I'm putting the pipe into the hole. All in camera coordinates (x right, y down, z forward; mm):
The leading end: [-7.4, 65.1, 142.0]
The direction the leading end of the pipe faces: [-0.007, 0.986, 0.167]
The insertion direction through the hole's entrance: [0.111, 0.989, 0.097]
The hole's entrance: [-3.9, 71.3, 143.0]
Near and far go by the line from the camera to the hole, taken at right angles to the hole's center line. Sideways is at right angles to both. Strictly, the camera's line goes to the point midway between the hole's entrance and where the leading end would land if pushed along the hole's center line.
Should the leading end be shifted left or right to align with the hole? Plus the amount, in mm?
2.8 mm right
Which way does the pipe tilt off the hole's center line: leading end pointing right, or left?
Left
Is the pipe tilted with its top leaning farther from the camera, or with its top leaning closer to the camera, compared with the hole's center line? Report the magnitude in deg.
5° closer
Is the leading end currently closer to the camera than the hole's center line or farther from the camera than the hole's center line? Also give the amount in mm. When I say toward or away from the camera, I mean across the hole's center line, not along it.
0.0 mm
